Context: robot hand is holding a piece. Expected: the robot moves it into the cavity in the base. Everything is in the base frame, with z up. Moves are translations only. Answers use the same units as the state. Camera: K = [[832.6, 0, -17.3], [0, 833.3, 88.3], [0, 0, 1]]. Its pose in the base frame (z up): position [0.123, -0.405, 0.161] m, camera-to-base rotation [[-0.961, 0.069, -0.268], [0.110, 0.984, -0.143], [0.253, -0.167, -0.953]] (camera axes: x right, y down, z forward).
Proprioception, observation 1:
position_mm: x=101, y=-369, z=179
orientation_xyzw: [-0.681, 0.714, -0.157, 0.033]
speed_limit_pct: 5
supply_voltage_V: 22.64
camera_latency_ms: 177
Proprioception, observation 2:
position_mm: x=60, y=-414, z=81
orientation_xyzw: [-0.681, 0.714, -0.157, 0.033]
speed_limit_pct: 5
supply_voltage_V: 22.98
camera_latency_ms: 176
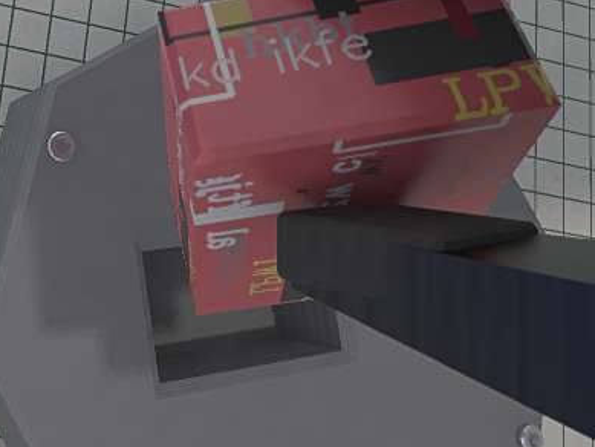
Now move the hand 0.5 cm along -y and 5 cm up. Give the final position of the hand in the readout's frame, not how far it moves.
x=60, y=-419, z=131

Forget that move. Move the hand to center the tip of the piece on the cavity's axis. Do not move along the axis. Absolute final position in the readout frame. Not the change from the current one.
x=56, y=-402, z=81

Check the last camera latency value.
176 ms

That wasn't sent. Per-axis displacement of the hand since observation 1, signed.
x=-41, y=-45, z=-98
